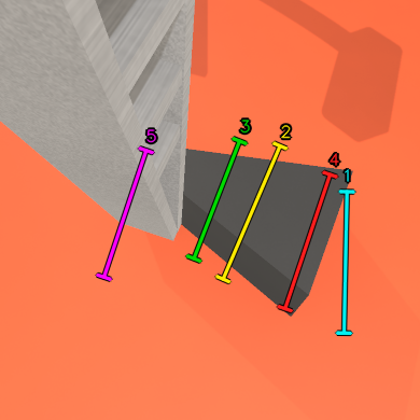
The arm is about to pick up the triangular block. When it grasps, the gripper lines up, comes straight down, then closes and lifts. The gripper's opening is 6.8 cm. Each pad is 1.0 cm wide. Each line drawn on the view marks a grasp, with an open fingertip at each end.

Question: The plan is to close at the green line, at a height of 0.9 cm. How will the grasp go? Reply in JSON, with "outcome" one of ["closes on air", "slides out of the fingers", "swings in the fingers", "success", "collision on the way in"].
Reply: {"outcome": "success"}
